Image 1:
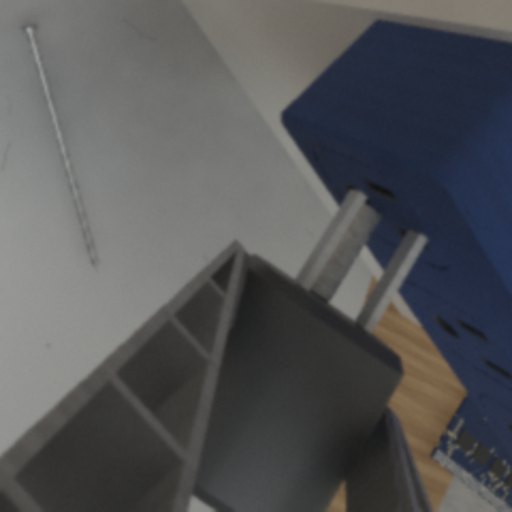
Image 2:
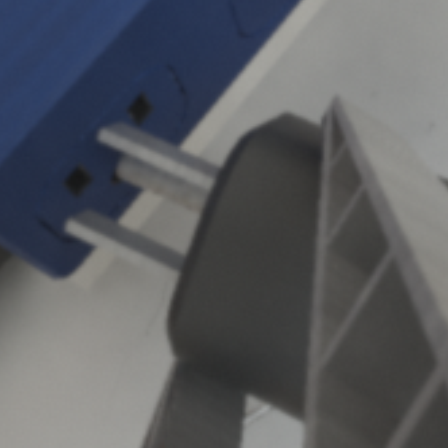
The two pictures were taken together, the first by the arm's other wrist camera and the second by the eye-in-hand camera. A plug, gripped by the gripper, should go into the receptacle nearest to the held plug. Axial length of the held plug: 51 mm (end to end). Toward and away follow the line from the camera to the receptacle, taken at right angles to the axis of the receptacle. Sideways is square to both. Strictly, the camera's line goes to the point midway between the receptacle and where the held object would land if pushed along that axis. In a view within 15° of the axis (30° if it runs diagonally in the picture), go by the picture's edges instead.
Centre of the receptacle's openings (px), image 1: [378, 206]
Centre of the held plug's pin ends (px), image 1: [381, 209]
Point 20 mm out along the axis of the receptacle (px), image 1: [304, 288]
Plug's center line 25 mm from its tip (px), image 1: [304, 335]
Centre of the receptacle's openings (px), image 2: [118, 154]
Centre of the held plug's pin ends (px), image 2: [106, 167]
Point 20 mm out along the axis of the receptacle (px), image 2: [219, 243]
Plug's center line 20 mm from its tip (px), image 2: [232, 225]
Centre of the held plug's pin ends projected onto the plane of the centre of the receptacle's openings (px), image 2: [99, 160]
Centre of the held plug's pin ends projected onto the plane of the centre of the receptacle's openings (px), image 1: [386, 204]
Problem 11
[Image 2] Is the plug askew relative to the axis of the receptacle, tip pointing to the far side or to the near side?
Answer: Near side
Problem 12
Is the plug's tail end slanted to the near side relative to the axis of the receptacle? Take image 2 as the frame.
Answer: No
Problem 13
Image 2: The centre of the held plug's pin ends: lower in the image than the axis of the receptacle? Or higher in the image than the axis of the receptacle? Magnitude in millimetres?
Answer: Lower, 2 mm
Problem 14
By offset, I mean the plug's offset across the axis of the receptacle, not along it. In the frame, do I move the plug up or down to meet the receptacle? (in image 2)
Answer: up
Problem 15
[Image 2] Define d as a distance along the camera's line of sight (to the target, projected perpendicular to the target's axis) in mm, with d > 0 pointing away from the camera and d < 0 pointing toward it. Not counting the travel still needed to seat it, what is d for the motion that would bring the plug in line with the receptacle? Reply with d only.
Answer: 4
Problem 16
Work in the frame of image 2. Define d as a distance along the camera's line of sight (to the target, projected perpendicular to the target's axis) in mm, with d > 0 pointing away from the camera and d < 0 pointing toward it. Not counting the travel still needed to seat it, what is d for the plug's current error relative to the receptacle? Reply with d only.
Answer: -4
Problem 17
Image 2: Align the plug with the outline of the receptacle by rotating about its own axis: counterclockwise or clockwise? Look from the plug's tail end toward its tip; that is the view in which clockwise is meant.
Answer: Clockwise
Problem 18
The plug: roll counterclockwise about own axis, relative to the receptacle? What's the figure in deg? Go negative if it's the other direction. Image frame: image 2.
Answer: 26
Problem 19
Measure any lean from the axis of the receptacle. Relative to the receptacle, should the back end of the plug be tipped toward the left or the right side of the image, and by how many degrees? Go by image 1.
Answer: Toward the left side, 10 degrees
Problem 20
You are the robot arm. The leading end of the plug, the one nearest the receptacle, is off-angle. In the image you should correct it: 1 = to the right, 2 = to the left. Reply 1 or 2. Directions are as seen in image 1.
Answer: 1
